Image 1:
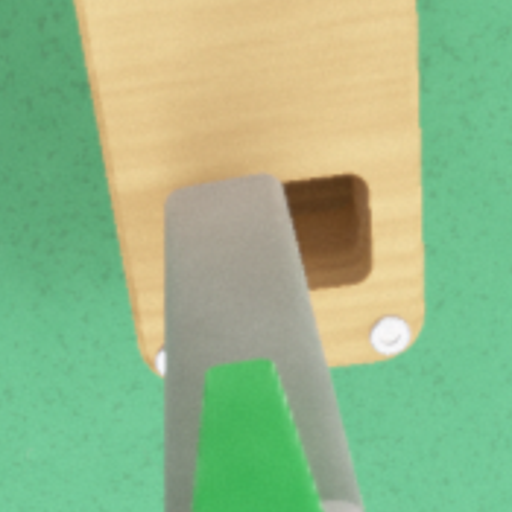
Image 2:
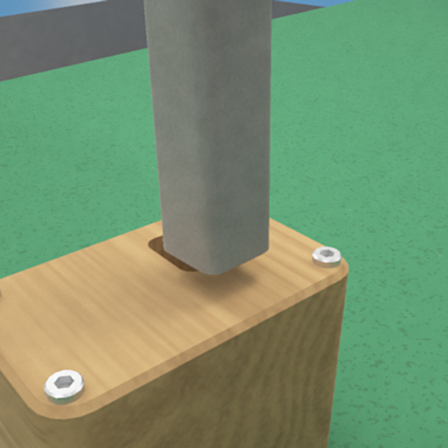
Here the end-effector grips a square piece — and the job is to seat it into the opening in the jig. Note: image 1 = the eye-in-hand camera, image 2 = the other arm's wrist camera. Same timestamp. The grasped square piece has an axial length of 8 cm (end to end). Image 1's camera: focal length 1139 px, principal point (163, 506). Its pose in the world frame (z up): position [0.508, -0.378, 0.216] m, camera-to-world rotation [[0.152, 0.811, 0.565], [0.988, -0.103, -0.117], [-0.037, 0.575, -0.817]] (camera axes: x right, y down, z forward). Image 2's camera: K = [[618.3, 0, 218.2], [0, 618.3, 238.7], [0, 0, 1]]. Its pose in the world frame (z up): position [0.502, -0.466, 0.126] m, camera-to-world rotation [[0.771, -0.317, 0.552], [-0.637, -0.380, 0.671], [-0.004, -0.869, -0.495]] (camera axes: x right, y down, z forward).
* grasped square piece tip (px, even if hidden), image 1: (229, 235)
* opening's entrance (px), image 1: (312, 236)
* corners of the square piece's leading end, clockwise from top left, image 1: (166, 193), (275, 173), (288, 275), (185, 293)
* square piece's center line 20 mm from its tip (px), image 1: (236, 294)
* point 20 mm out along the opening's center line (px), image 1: (322, 293)
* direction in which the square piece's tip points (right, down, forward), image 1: [0.00, -0.57, 0.82]
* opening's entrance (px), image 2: (196, 245)
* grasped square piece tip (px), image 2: (216, 250)
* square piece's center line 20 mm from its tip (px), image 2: (213, 155)
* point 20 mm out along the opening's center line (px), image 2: (194, 160)
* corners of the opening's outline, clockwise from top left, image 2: (141, 242), (203, 219), (252, 247), (189, 275)
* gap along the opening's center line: 5.5 mm
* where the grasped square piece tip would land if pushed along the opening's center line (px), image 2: (216, 273)
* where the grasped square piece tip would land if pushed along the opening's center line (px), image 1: (228, 220)
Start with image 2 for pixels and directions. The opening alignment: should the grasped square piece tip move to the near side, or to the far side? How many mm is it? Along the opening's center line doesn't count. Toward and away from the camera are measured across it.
11.6 mm to the far side
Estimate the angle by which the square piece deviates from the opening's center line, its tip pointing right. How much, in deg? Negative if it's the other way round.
1.4
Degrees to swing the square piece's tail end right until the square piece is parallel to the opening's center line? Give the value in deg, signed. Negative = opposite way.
1.4
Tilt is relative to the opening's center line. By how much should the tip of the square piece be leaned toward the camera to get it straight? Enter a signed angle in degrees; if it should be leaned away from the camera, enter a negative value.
-1.6°
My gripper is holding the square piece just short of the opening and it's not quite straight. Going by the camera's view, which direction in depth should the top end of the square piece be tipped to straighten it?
Toward the camera
